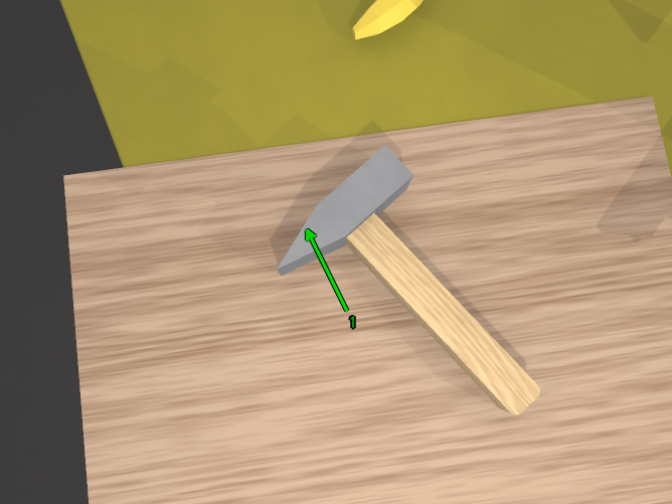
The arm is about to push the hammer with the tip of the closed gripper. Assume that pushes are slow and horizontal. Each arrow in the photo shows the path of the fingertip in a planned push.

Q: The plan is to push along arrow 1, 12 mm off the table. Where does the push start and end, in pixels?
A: From [346, 310] to [307, 230]

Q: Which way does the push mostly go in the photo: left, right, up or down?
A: up

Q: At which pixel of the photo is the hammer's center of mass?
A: [357, 218]

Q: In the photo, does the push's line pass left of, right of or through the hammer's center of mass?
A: Left of it

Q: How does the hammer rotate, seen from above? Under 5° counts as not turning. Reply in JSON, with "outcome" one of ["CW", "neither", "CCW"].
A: {"outcome": "CW"}
